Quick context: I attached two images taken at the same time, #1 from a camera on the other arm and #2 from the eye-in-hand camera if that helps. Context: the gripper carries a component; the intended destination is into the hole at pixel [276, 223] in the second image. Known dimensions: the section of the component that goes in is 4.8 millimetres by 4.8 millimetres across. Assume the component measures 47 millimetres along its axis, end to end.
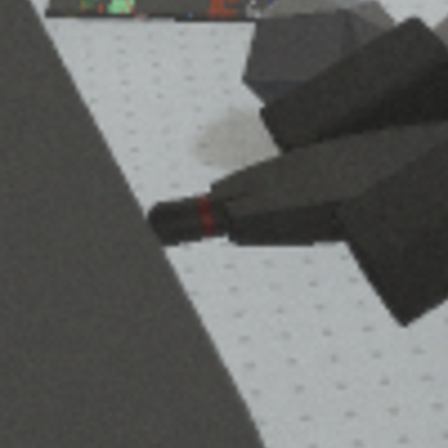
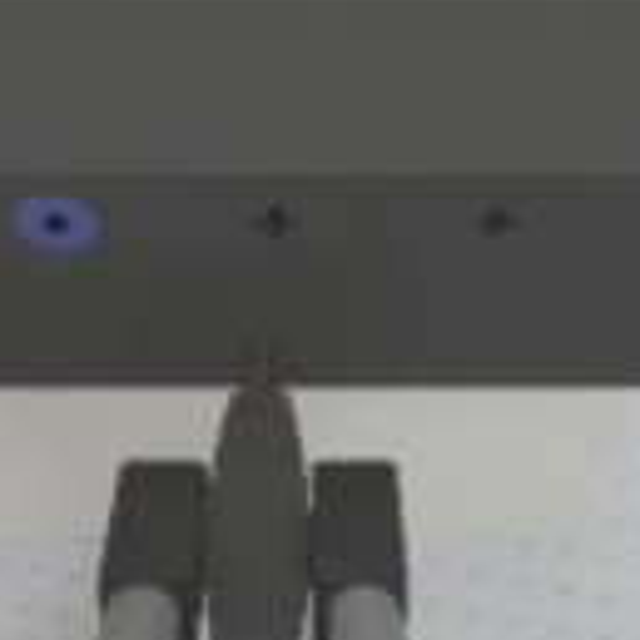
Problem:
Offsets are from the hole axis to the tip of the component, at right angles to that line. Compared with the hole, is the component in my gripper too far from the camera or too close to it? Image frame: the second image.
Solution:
It's too far from the camera.

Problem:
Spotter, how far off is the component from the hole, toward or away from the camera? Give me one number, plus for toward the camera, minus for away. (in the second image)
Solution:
-14.1 mm

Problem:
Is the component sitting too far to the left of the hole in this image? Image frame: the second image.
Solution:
Yes

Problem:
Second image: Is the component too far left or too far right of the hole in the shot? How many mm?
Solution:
Left, 1.5 mm

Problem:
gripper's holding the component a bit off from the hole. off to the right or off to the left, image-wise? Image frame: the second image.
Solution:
to the left
